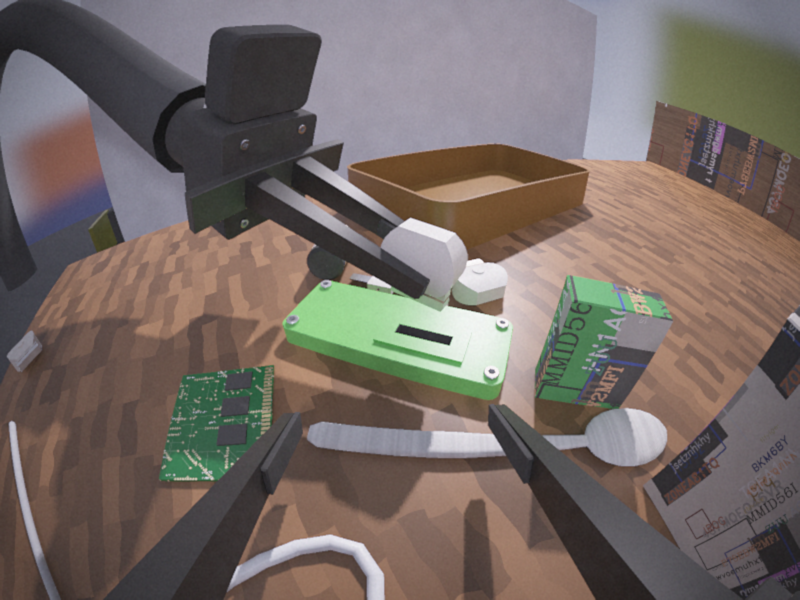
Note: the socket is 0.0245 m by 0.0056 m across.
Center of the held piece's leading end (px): (418, 297)
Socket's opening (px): (423, 334)
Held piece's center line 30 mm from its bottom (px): (426, 233)
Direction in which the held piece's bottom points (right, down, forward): [-0.07, 0.77, 0.64]
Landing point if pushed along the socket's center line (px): (417, 328)

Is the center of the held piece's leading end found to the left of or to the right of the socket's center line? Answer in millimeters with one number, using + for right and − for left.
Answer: -2.8

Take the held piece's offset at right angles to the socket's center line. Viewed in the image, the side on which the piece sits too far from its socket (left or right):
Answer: Left

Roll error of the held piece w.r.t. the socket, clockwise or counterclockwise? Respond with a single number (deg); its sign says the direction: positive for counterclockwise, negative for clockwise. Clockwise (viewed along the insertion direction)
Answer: -10

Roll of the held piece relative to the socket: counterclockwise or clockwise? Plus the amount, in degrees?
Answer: Clockwise, 10°

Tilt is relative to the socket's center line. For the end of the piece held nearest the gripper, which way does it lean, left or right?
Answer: right

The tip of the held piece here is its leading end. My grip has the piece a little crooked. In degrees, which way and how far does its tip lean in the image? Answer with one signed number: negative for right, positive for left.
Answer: 5°

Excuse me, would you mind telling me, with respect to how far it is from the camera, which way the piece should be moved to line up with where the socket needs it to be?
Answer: Nearer the camera

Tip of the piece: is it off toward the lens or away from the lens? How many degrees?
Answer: Away from the lens, 3°

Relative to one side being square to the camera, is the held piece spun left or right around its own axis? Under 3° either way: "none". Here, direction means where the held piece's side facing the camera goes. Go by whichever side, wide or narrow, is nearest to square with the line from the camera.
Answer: Left
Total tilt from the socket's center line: 6°
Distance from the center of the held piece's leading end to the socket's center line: 4.6 mm
